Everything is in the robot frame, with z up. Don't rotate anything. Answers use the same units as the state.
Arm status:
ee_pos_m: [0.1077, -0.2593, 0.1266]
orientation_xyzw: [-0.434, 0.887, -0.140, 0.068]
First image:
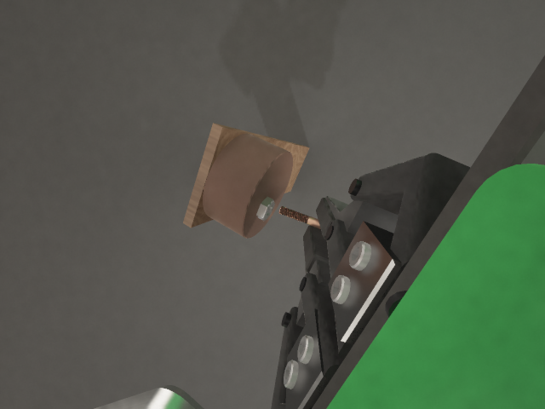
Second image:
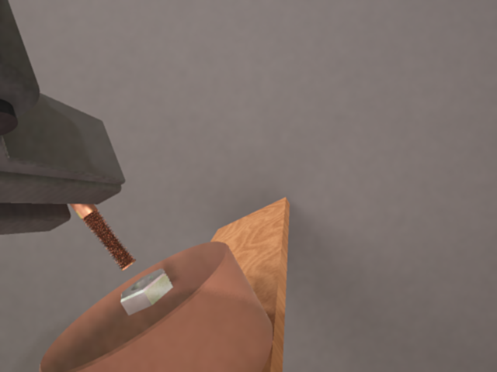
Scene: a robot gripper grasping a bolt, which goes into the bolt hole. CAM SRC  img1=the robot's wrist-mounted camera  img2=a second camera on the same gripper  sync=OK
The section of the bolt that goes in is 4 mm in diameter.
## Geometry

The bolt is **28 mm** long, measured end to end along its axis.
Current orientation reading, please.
[-0.434, 0.887, -0.140, 0.068]
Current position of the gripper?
[0.1077, -0.2593, 0.1266]
